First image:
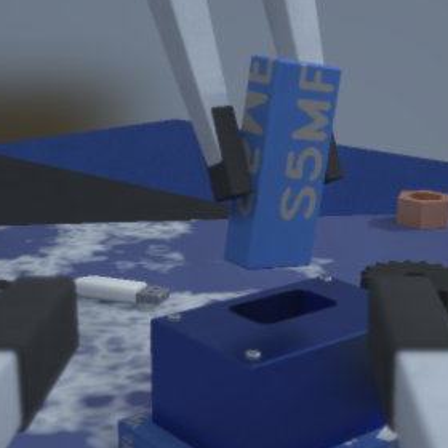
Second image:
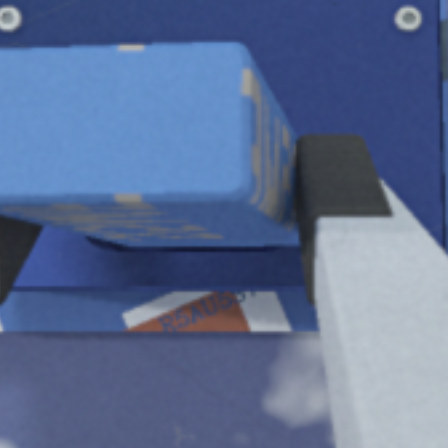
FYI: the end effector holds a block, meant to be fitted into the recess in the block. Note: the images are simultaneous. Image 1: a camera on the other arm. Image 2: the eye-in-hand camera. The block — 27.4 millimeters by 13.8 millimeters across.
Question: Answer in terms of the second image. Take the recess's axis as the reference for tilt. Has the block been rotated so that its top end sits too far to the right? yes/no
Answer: no

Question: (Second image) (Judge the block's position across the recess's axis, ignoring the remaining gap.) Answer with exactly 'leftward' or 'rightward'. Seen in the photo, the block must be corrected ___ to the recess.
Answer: leftward

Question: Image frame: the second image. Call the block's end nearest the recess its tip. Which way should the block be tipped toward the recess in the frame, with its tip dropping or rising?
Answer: rising

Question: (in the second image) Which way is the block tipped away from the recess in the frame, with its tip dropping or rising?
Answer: dropping

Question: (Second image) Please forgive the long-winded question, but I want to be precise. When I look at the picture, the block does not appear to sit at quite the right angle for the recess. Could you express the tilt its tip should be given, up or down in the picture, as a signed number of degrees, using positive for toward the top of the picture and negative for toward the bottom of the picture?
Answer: +1.8°

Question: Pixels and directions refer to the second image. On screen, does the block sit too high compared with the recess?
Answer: No

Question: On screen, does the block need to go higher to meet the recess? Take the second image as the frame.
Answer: Yes

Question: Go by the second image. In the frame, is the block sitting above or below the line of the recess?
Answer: Below
